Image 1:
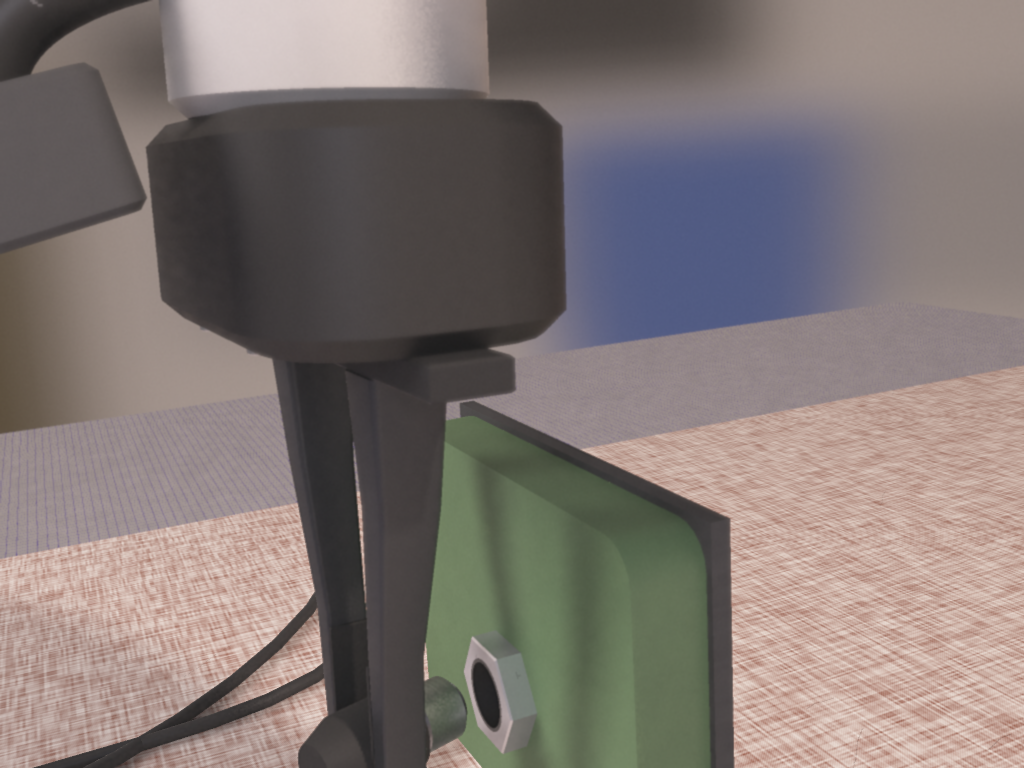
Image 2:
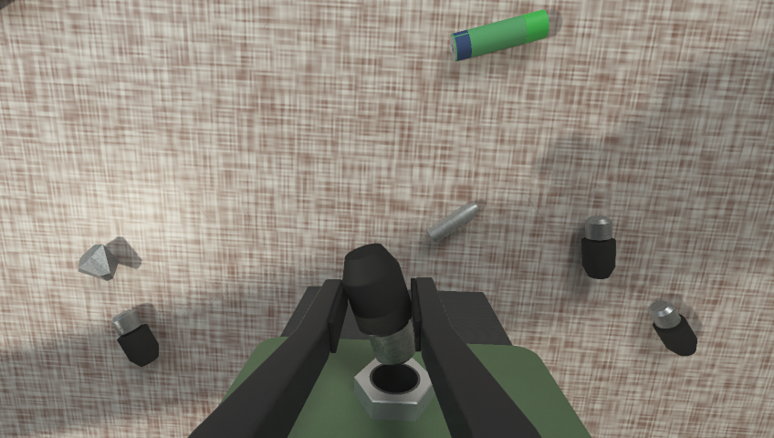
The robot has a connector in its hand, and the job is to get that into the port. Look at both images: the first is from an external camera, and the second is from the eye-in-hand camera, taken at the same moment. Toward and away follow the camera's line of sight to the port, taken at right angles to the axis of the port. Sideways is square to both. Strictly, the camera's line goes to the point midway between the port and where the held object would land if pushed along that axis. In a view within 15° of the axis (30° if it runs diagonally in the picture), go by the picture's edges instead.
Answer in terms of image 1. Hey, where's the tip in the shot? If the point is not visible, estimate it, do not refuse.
(452, 703)
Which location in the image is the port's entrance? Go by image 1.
(486, 694)
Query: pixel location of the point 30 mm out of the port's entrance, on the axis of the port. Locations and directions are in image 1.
(358, 732)
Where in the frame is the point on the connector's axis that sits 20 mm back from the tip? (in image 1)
(381, 739)
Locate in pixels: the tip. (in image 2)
(398, 355)
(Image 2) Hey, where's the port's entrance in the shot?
(394, 377)
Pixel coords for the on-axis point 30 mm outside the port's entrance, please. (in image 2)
(398, 291)
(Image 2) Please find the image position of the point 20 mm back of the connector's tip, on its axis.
(380, 300)
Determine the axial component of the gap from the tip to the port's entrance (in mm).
8
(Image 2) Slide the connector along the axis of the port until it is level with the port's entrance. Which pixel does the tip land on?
(397, 376)
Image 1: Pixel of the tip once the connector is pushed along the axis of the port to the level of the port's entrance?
(484, 694)
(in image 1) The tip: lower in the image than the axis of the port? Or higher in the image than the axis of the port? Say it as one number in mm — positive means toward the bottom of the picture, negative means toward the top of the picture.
0
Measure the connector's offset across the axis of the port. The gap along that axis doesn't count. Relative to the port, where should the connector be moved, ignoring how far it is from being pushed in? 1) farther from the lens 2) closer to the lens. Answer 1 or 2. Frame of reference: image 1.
2
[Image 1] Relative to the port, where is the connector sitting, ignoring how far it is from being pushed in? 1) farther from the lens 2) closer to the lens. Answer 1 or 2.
1
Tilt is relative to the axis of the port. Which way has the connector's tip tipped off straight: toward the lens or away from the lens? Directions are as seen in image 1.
Away from the lens, by 17°.
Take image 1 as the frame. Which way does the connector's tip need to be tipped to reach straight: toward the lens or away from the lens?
Toward the lens, by 17°.
